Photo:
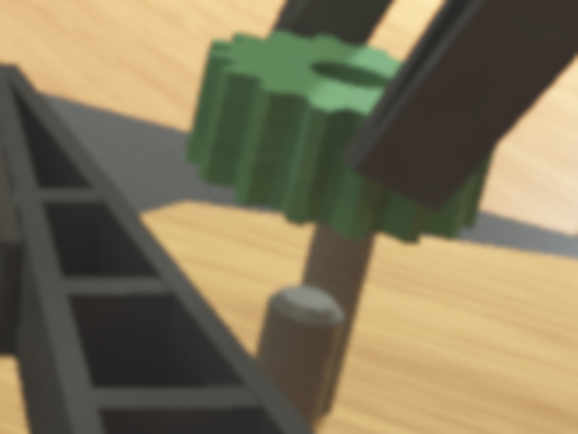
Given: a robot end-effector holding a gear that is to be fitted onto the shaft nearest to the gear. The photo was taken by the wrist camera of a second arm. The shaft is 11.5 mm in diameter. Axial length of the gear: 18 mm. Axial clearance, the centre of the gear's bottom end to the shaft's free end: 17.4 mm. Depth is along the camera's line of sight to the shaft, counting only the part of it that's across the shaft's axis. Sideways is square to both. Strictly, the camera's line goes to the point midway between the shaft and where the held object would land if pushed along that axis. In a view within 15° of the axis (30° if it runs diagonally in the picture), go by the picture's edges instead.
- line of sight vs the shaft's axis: 67 degrees
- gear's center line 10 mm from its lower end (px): [340, 123]
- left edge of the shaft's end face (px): [281, 289]
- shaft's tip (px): [307, 297]
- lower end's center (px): [325, 183]
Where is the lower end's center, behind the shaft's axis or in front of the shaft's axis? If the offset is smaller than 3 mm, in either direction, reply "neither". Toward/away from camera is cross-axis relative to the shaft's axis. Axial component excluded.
behind
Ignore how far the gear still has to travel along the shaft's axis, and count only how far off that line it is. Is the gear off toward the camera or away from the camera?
away from the camera
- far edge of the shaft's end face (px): [309, 287]
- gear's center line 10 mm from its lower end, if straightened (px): [340, 123]
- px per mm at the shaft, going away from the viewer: 2.5
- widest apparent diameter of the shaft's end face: 54 px
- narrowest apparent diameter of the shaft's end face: 20 px
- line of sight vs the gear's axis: 71 degrees
